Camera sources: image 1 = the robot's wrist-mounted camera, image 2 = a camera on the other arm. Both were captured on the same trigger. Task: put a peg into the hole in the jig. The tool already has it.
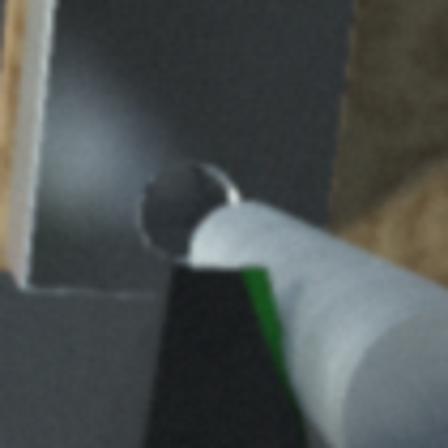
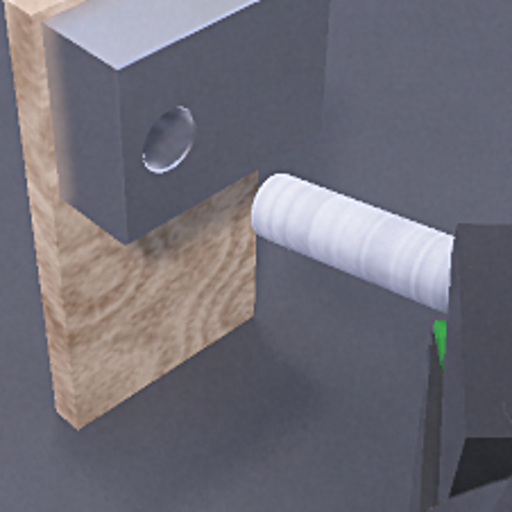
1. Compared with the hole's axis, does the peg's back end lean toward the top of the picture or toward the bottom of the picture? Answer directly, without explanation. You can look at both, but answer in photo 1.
Up

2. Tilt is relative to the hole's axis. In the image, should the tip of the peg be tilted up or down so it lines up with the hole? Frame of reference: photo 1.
up

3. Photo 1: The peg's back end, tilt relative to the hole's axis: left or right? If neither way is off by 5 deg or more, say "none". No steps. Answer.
Left

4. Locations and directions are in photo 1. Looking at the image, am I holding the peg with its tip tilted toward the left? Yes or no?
No
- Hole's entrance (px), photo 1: (187, 212)
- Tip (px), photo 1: (245, 256)
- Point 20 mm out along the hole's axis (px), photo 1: (227, 240)
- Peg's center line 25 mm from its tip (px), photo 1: (282, 285)
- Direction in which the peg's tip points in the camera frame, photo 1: [0.10, -0.06, 0.99]
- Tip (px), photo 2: (273, 205)
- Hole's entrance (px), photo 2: (170, 140)
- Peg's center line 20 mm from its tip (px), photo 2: (356, 238)
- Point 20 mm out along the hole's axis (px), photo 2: (238, 185)
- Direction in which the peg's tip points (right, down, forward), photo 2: [-0.73, -0.36, 0.58]
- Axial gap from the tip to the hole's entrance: 0.0300 m
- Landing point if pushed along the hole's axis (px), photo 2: (169, 137)
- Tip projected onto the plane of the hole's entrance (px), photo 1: (182, 212)

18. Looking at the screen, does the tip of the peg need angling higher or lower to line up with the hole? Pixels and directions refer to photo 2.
Higher

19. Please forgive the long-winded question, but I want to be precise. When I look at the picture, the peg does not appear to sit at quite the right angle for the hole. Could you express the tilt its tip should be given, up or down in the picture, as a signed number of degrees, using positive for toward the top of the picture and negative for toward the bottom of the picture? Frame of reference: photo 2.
+9°
